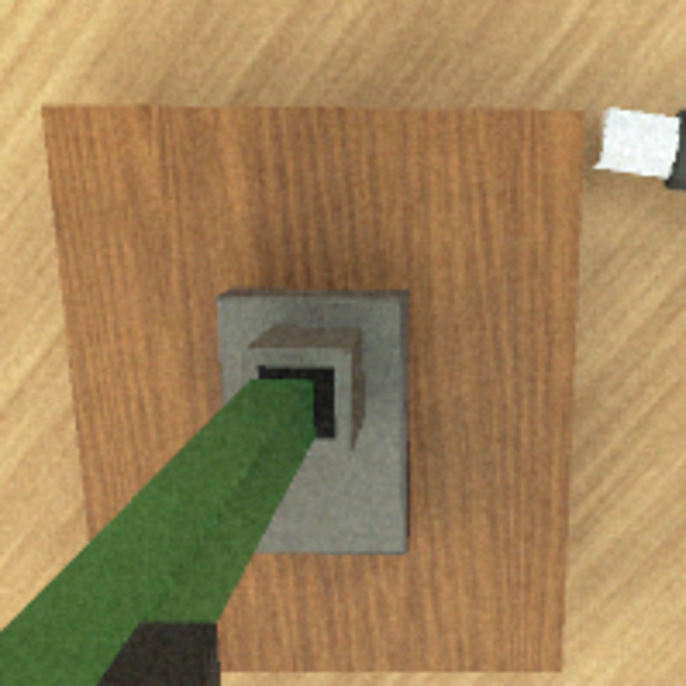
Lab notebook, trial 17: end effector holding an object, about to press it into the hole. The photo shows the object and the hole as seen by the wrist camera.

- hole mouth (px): (297,403)
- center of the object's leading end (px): (281,410)
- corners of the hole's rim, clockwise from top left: (257,366), (333,366), (336,440), (261,439)
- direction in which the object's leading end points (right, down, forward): [-0.01, -0.29, 0.96]
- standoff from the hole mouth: 3.9 mm
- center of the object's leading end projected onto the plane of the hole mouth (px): (285,405)
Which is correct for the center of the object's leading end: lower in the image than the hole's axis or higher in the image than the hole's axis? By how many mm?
lower, 0.2 mm
